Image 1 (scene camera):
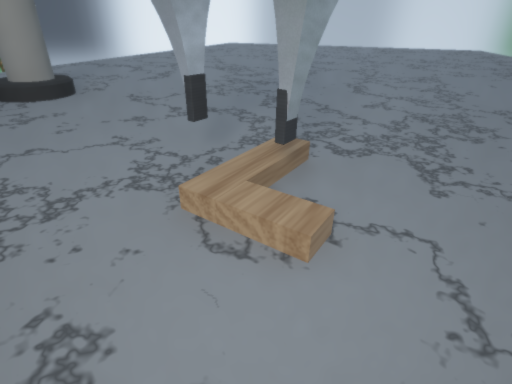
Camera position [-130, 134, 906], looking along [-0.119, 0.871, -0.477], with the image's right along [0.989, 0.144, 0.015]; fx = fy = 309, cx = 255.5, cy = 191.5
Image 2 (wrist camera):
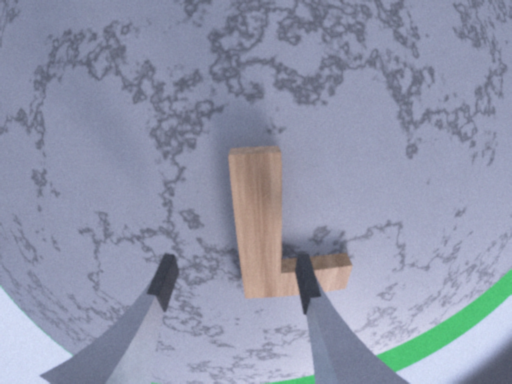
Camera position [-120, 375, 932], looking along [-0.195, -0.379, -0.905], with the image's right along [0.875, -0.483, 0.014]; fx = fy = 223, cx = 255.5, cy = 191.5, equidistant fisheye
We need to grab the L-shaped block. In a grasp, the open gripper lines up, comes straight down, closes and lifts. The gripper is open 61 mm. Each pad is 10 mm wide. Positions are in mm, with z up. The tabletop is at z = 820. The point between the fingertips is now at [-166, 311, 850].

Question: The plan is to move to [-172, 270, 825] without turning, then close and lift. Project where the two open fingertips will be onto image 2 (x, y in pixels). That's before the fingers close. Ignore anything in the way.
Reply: [218, 278] and [305, 276]

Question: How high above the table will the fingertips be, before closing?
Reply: 5 mm

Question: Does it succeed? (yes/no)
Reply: no

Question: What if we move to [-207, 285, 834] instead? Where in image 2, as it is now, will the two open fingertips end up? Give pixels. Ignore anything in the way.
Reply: [165, 287] and [250, 291]

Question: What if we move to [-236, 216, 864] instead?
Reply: [191, 365] and [262, 369]

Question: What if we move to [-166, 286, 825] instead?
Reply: [211, 261] and [304, 259]

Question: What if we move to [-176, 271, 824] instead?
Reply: [212, 278] and [298, 277]
